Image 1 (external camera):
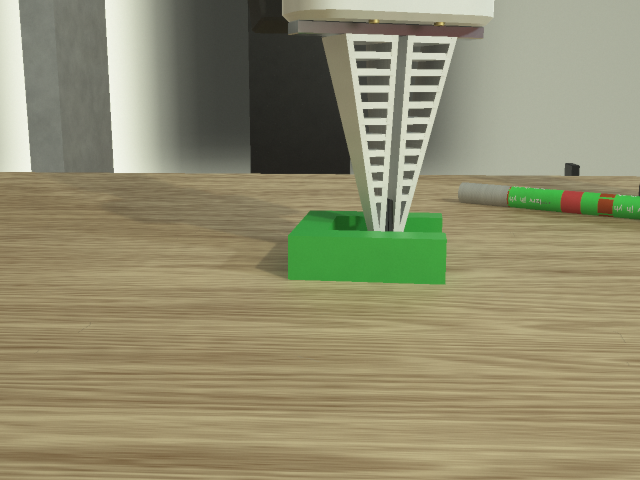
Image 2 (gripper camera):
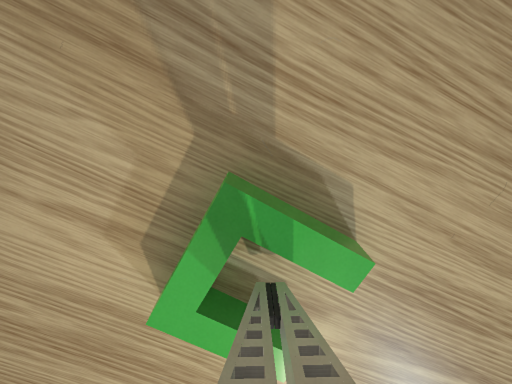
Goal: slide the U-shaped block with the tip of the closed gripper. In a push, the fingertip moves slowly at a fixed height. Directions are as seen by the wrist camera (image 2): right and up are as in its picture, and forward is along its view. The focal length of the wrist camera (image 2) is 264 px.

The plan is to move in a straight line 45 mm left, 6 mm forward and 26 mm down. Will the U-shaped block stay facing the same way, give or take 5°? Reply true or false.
false
